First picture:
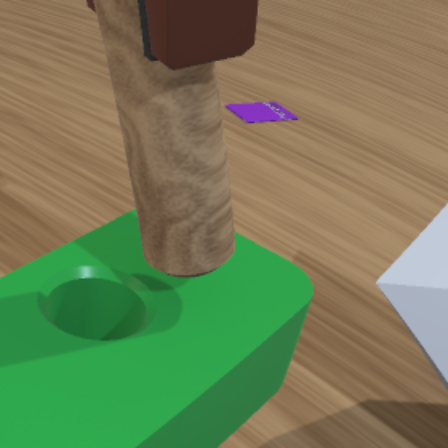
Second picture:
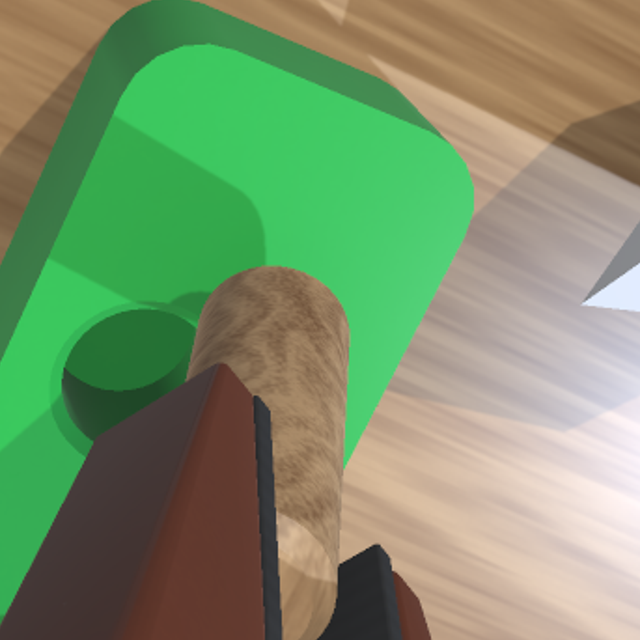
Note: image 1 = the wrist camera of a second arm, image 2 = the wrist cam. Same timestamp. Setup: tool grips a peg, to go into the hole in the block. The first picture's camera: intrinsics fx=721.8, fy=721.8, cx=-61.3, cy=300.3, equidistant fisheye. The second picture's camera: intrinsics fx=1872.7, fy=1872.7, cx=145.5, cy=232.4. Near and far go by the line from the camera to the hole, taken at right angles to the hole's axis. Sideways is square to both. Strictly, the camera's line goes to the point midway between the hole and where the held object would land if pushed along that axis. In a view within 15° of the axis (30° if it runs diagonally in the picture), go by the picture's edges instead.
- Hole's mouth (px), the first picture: (97, 300)
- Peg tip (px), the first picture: (190, 256)
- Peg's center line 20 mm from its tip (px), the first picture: (177, 159)
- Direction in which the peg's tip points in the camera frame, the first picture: [0.29, 0.79, 0.54]
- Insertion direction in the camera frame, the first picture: [0.04, 0.79, 0.61]
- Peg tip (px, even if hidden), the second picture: (274, 327)
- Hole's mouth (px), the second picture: (142, 387)
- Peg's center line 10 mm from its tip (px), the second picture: (269, 367)
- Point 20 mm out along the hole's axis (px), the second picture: (165, 463)
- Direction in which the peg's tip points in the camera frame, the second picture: [0.12, -0.39, 0.91]
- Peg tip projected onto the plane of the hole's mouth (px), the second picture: (262, 302)
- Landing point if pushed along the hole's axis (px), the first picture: (183, 290)
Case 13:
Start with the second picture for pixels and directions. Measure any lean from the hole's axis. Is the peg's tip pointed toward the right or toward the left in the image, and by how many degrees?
Toward the right, 14.7°
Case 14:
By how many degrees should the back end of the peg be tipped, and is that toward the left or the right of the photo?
14.7°, toward the right.
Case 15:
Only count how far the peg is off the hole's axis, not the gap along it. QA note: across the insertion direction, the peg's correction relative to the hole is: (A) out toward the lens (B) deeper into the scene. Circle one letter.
B
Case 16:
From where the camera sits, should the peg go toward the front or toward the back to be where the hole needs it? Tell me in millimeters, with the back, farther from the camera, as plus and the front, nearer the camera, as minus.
+4.6 mm
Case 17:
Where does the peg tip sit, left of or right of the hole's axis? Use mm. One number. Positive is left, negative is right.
-16.9
